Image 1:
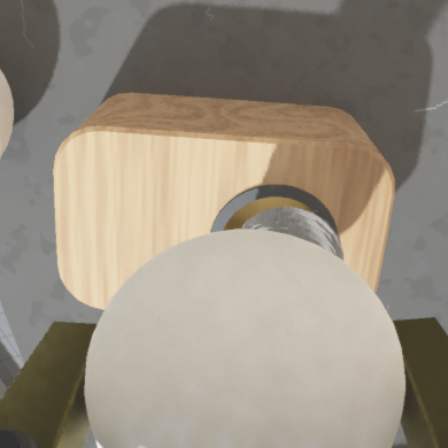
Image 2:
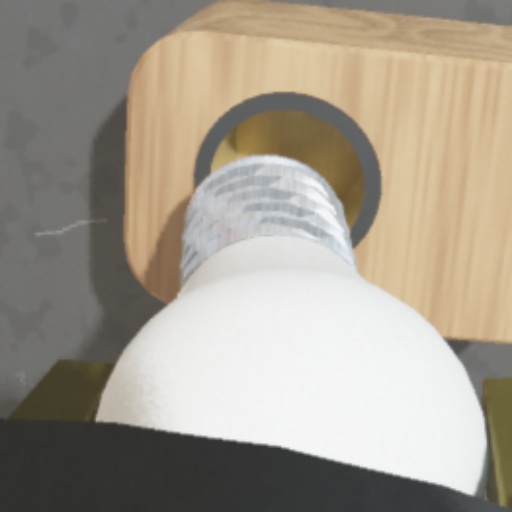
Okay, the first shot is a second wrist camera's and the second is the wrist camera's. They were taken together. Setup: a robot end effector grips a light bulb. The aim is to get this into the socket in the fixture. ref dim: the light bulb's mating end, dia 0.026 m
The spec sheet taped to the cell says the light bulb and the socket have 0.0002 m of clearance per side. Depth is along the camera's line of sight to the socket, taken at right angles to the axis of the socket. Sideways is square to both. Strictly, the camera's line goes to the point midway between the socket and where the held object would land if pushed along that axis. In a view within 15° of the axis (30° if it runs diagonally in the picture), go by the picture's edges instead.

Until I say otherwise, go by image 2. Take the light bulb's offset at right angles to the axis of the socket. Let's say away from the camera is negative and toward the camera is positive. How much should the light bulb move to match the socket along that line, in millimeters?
+3.2 mm
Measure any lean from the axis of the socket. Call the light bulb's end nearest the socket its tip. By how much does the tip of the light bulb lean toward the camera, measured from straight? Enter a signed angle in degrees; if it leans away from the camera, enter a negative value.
4°
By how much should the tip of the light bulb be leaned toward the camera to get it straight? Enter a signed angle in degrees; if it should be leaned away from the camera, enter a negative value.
-4°
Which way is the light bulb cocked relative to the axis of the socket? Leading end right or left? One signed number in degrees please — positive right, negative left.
-13
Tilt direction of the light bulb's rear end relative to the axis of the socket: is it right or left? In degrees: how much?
Right, 13°
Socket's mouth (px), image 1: [274, 246]
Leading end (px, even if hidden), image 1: [287, 258]
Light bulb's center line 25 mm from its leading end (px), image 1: [272, 302]
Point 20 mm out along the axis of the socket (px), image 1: [278, 288]
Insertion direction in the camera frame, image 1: [0.02, -0.25, 0.97]
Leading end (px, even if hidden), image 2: [263, 223]
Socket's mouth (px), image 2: [286, 185]
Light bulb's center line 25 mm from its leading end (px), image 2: [273, 313]
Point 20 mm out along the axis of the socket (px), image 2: [271, 228]
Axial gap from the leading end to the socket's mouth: 11.4 mm
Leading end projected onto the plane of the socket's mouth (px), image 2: [273, 199]
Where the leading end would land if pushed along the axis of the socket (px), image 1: [283, 236]
